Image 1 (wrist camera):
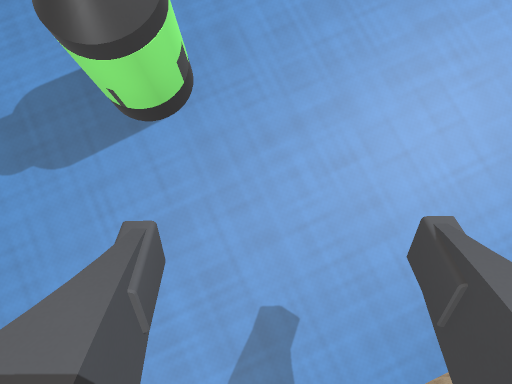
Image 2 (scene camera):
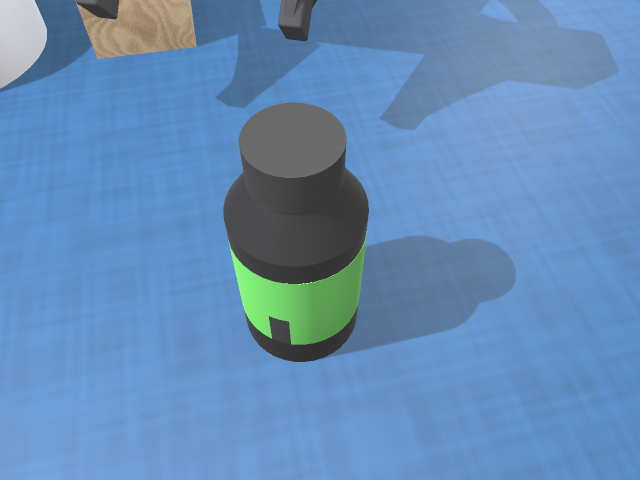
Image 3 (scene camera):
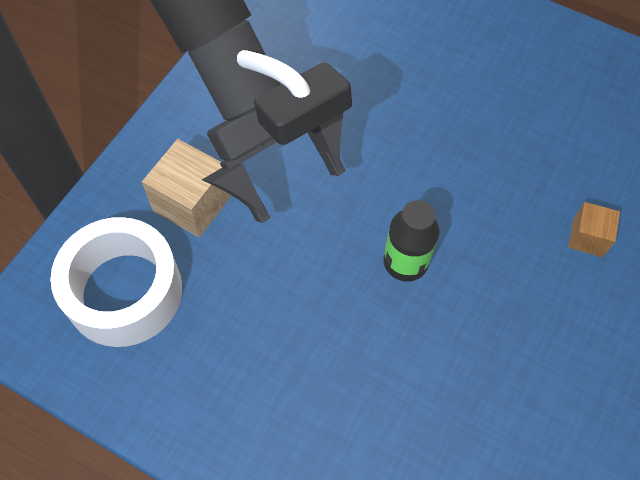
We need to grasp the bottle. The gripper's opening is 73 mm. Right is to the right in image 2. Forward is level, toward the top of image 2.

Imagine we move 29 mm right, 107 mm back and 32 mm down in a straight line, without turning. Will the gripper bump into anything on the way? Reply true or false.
true
